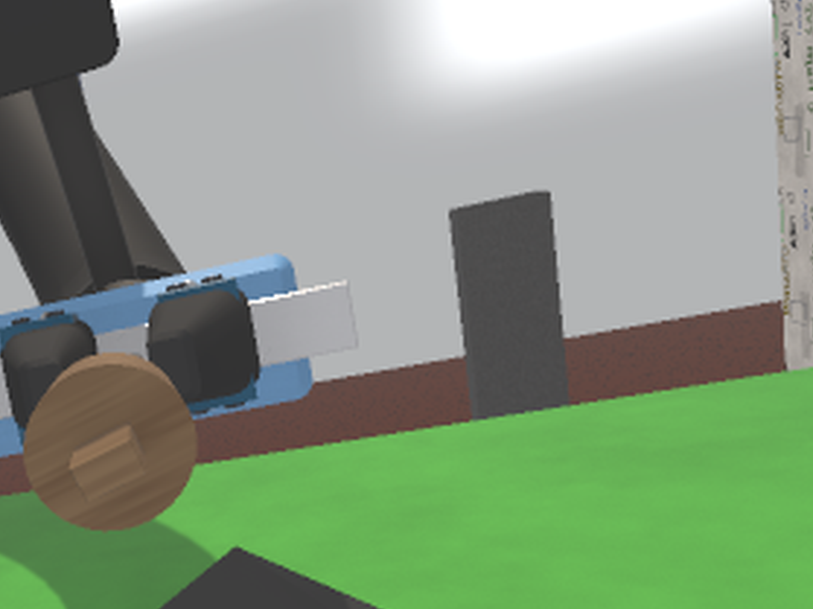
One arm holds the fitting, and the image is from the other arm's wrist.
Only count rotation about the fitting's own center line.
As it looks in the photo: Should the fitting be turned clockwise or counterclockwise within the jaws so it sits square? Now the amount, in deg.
Clockwise, 15°
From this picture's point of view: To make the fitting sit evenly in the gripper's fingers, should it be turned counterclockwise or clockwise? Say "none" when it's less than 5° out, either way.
Clockwise
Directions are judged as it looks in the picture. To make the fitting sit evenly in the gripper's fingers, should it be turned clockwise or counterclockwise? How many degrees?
Clockwise, 15°
